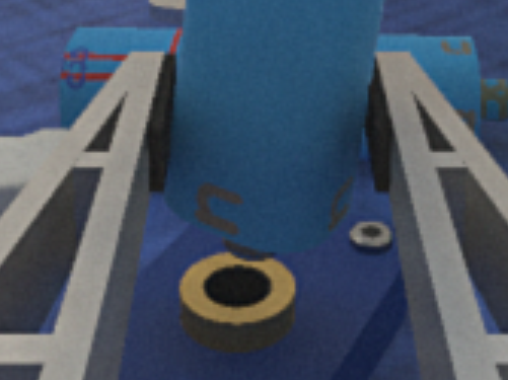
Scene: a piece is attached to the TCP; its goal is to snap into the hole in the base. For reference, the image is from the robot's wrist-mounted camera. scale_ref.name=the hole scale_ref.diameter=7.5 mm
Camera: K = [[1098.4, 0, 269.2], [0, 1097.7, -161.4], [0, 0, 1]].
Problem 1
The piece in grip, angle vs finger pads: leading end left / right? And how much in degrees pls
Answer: 7° left
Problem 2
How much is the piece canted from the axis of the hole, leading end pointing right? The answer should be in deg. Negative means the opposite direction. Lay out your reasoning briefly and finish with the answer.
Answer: Leading end at (250, 245)
20 mm back along its center line: (273, 85)
If it were straight, that would be at (250, 83)
The difference has a component of 22.4 px right
At about 9.05 px/mm, that's 22.4 / 9.05 = 2.5 mm
Its top leans asin(2.5 / 20) = 7° that way, so its leading end points left
Answer: -7
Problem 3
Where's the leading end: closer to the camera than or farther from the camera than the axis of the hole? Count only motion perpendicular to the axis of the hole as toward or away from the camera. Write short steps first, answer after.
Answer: Leading end at (250, 245), hole at (237, 285)
Gap along the axis ≈ 7.3 mm
Pushed straight in, it lands at (250, 301)
Its miss has a component of 16.1 px closer to the camera
Scale that way ≈ 5.3 px/mm
Offset = 16.1 / 5.3 = 3.0 mm
Answer: Closer
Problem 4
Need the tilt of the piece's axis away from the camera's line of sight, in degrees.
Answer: 57
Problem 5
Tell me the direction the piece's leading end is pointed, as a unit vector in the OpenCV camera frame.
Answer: [-0.13, 0.97, 0.22]
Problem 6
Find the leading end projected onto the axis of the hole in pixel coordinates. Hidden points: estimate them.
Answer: (237, 230)
